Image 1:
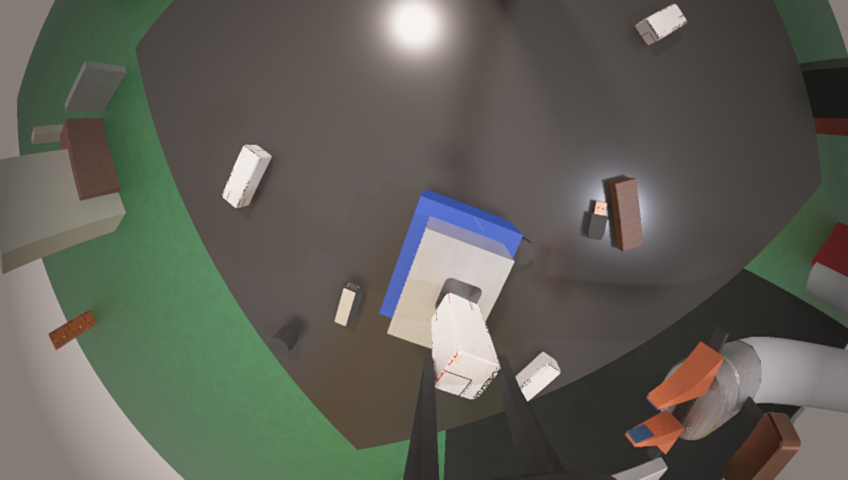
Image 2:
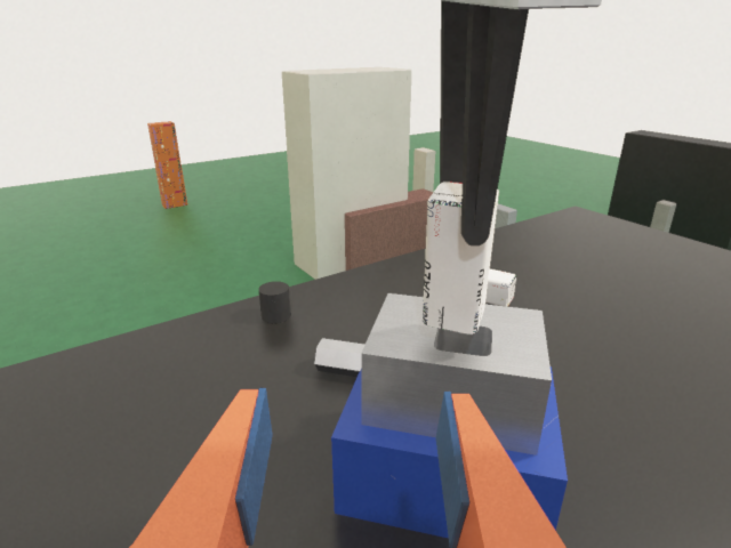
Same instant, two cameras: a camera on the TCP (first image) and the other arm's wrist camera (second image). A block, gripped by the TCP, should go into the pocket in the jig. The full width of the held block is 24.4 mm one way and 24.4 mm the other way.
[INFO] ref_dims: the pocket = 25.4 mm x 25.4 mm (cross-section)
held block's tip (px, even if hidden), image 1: (455, 314)
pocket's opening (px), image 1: (458, 299)
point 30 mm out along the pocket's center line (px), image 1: (459, 323)
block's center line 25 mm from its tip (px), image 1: (459, 337)
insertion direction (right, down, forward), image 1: [0.08, -0.25, 0.96]
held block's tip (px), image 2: (453, 315)
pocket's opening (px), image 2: (463, 338)
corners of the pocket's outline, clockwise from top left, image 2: (439, 320), (492, 327), (491, 357), (432, 349)
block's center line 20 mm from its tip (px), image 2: (457, 277)
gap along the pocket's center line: 11.2 mm
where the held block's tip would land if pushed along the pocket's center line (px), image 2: (451, 336)
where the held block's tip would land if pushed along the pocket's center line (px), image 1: (455, 306)
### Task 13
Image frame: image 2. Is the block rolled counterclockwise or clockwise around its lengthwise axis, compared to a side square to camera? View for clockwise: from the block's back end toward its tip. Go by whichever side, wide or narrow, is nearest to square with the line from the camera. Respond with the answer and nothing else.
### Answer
clockwise
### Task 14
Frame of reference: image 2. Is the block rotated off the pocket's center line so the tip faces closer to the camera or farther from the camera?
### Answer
farther
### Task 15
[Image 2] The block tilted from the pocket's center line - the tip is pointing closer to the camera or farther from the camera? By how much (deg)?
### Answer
5° farther
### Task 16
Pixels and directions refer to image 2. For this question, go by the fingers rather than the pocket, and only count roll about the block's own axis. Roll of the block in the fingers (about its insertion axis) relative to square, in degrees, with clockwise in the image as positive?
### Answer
27°
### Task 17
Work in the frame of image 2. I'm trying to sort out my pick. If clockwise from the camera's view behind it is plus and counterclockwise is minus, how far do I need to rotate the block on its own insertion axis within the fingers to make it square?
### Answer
-27°
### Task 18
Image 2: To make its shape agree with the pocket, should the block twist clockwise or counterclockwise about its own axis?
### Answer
counterclockwise
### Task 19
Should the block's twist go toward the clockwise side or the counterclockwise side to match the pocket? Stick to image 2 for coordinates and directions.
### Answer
counterclockwise
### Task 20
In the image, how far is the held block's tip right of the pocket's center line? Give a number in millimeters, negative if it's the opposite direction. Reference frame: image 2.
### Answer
-5.3
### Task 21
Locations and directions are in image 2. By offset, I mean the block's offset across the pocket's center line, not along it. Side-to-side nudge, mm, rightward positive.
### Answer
5.3 mm
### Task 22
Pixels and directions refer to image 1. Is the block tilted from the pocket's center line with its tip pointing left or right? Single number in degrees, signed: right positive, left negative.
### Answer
-4
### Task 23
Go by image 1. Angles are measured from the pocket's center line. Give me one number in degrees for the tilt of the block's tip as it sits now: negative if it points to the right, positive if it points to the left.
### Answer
+4°
